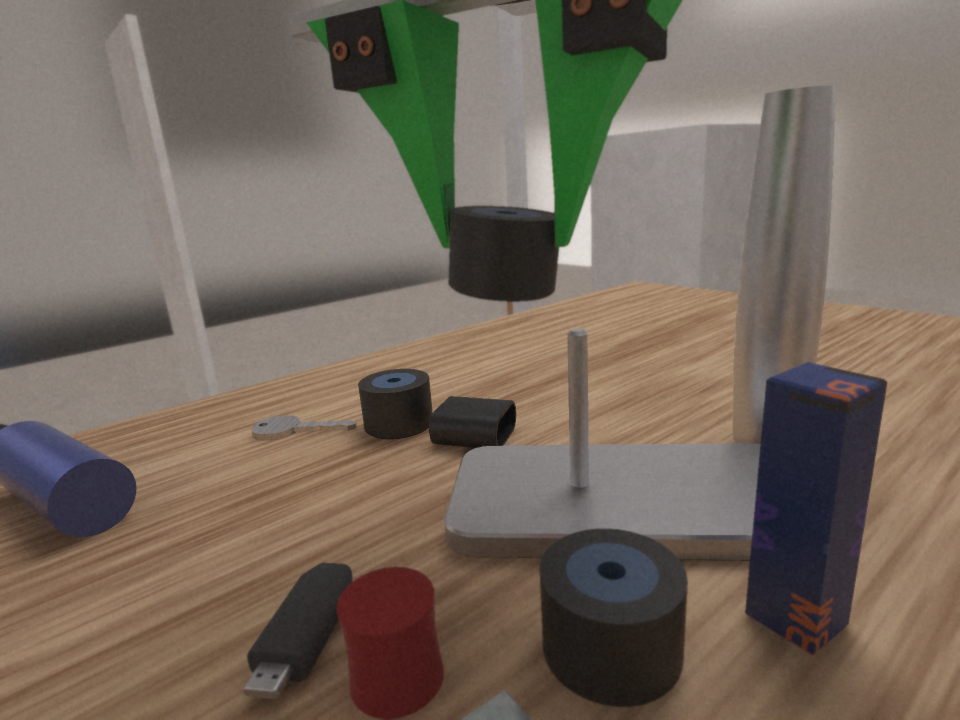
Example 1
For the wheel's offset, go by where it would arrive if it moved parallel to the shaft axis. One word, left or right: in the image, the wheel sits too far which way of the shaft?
left
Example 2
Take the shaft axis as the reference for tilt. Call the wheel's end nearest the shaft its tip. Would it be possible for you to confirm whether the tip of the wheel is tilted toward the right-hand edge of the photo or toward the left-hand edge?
It is tilted toward the left-hand edge.
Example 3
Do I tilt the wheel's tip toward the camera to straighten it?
Yes.
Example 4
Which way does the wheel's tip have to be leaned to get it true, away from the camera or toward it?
Toward
